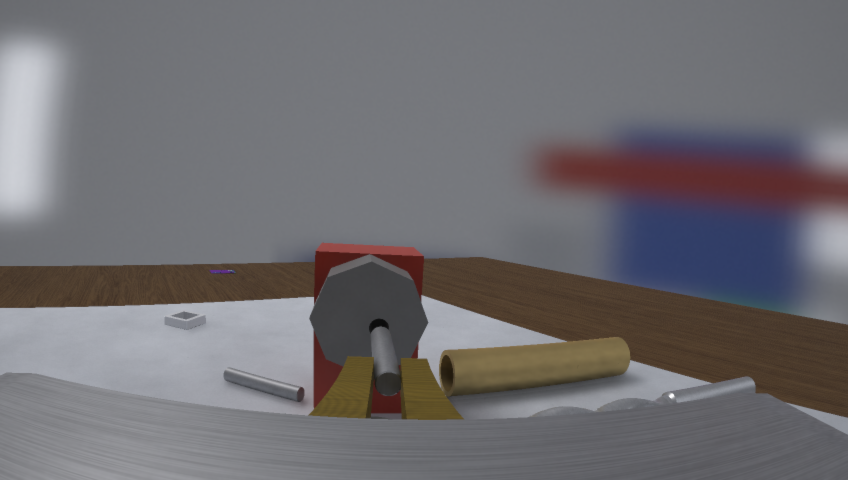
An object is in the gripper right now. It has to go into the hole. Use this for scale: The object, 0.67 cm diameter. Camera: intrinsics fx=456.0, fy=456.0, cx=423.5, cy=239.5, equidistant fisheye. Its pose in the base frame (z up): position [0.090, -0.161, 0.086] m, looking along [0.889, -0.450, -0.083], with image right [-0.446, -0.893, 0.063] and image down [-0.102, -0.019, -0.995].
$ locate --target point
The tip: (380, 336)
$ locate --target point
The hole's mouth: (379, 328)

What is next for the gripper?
It's lined up and straight, so slide it straight in.
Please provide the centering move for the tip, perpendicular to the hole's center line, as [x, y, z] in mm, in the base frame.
[0.0, 0.1, 0.1]
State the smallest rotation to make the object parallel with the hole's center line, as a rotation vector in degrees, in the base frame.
[0, -1, 1]
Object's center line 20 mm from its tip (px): (384, 356)
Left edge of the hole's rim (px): (369, 330)
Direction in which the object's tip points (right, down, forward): [-0.14, -0.08, 0.99]
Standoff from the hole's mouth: 9 mm
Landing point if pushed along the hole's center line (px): (379, 328)
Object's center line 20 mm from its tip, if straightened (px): (384, 357)
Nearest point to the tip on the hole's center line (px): (380, 336)
